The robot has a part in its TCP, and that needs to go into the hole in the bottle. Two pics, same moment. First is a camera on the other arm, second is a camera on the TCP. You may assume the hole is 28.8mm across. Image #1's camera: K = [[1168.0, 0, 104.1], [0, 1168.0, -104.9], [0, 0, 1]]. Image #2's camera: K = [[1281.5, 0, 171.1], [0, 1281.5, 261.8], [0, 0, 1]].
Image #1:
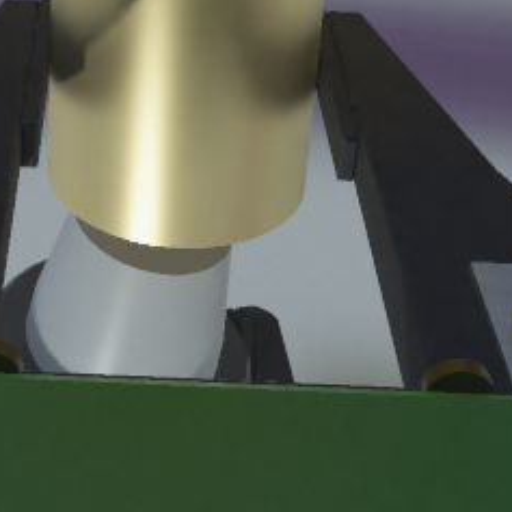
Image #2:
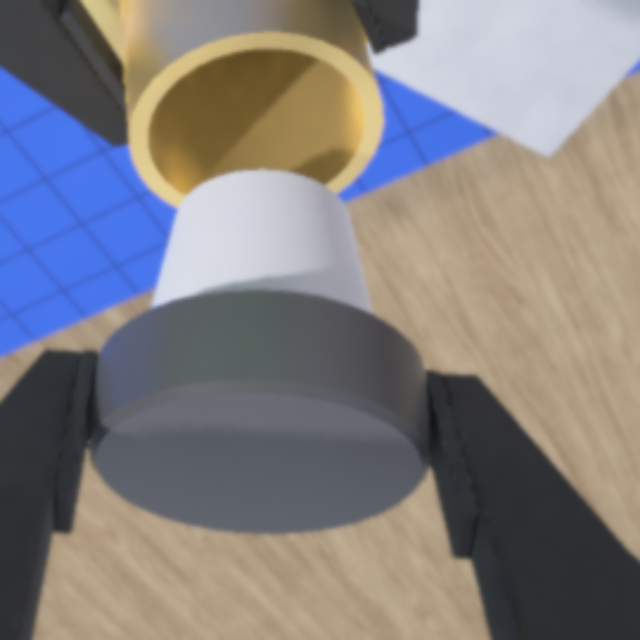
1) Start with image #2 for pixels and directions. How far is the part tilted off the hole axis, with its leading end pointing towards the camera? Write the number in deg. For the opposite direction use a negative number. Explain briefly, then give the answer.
If it were straight, the part would be seen about 47° from end-on
It's seen about 54° from end-on
Its rear end leans 54 - 47 = 7° away from the camera, so its leading end points towards the camera
Answer: 7
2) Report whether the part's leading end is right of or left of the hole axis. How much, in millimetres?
1.0 mm left
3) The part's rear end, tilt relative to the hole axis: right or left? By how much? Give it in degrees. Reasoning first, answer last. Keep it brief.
Leading end at (262, 224)
30 mm back along its center line: (258, 432)
If it were straight, that would be at (292, 414)
The difference has a component of 37.2 px left
At about 8.68 px/mm, that's 37.2 / 8.68 = 4.3 mm
Its rear end leans asin(4.3 / 30) = 8° that way, so its leading end points right
Answer: 8° left
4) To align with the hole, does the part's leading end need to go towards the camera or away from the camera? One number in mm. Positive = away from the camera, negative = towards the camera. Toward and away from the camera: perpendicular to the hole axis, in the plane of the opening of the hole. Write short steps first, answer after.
Image #2: leading end at (262, 224), hole at (256, 134)
Image #1: leading end at (153, 217), hole at (175, 171)
Let g be the gap along the axis, d the offset away from image #2's camera, and s the offset to the right in image #2
s ≈ -1.0 mm
In image #2 it looks 11.6 mm out along the axis: 0.68 g + 0.73 d = 11.6
In image #1 it looks 6.6 mm out along the axis: 0.85 g - 0.5 d - 0.16 s = 6.6
Solving: g = 10.9 mm, d = 5.7 mm
Answer: -5.7
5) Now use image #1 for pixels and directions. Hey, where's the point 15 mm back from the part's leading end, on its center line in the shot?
(131, 301)
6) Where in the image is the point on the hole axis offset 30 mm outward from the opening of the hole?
(164, 358)
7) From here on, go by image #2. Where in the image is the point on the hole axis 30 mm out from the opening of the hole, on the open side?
(284, 309)
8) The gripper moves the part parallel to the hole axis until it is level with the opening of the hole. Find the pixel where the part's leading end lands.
(253, 166)
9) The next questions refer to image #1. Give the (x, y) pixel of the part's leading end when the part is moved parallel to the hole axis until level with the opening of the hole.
(157, 149)
